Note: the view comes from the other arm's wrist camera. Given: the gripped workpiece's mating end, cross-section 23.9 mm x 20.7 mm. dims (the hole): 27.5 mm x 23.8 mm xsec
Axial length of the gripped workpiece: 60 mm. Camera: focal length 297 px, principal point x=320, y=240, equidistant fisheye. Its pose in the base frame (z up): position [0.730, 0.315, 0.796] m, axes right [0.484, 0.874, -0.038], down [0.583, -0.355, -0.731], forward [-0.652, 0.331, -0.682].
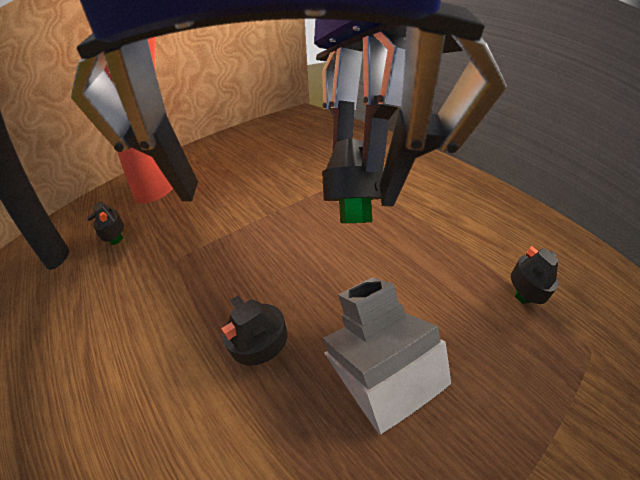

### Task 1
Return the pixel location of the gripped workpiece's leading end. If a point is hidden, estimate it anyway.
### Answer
x=356, y=222
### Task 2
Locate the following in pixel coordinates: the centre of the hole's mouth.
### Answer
x=365, y=289
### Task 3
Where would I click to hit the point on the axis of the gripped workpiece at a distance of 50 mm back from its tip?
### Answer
x=352, y=155
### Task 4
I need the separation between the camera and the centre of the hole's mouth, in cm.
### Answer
22.5 cm
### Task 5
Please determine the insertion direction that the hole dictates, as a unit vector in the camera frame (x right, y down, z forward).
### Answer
[0.31, 0.93, 0.18]
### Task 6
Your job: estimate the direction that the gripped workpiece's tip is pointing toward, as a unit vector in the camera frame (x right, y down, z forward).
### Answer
[0.06, 1.00, 0.07]
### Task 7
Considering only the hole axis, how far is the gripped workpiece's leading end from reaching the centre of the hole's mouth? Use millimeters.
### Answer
49 mm
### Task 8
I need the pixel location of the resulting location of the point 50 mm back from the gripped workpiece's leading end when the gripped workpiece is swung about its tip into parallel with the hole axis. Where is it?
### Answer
x=335, y=157
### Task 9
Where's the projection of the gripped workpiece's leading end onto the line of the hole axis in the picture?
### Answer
x=346, y=227
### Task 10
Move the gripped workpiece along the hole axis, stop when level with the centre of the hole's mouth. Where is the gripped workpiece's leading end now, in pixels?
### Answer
x=374, y=283
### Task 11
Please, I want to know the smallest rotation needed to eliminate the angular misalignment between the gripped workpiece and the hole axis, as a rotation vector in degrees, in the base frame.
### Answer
[13, 0, 9]
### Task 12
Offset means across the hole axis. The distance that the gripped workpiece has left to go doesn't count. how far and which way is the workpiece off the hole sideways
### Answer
8 mm right
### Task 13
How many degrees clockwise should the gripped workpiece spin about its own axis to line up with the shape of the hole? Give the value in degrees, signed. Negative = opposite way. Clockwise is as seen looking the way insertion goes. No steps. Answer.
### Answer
23
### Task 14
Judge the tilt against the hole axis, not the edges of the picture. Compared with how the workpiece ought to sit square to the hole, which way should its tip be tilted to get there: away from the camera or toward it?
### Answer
Away from the camera
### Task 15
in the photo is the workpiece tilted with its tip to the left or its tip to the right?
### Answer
left
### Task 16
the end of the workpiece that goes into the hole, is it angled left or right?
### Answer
left
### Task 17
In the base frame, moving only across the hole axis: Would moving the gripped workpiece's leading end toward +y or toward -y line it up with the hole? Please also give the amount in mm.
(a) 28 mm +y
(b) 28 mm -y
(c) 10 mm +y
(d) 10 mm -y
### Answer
d
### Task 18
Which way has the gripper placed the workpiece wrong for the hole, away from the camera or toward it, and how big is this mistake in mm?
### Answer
Away from the camera, 5 mm.
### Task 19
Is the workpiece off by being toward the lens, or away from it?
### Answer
Away from the lens, 5 mm.
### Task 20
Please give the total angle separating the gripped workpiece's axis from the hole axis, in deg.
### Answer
16°
